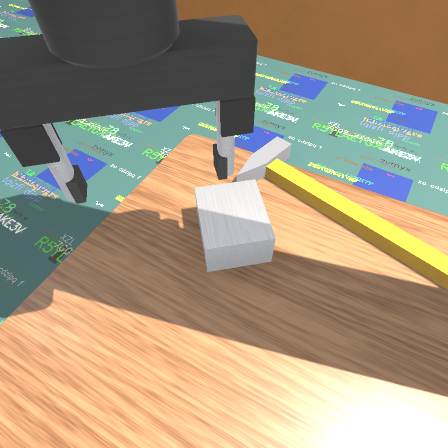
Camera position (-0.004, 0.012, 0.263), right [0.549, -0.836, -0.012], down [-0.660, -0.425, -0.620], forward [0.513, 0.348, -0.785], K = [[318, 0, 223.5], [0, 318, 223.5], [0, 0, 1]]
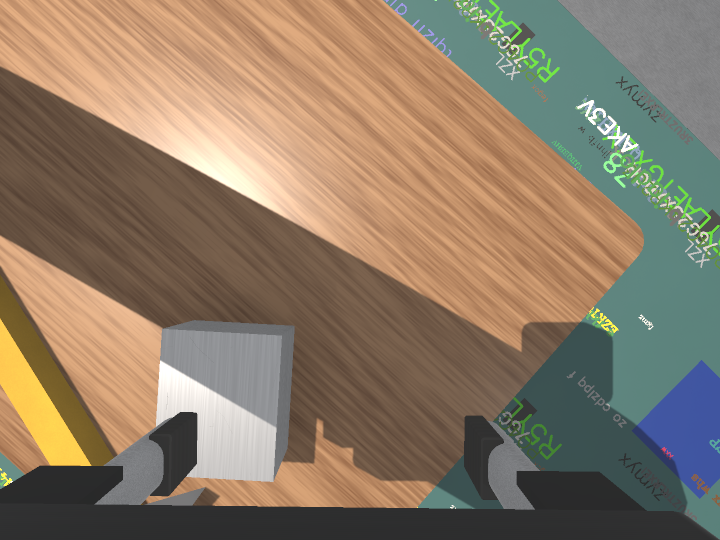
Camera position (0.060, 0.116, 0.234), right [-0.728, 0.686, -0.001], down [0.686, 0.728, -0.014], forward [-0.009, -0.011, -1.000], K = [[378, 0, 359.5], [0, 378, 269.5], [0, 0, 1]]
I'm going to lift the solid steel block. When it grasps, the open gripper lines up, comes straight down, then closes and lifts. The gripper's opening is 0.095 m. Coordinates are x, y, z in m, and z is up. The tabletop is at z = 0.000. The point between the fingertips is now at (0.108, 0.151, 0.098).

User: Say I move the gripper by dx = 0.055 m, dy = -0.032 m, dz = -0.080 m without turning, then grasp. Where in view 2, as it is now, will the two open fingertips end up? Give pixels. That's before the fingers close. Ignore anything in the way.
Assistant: (148, 402) and (316, 404)

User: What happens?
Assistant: It's held firmly, and lifts cleanly.

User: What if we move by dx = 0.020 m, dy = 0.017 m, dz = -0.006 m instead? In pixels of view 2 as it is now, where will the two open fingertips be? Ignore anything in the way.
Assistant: (195, 501) and (451, 504)

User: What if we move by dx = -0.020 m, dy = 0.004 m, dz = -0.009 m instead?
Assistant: (253, 399) and (502, 402)
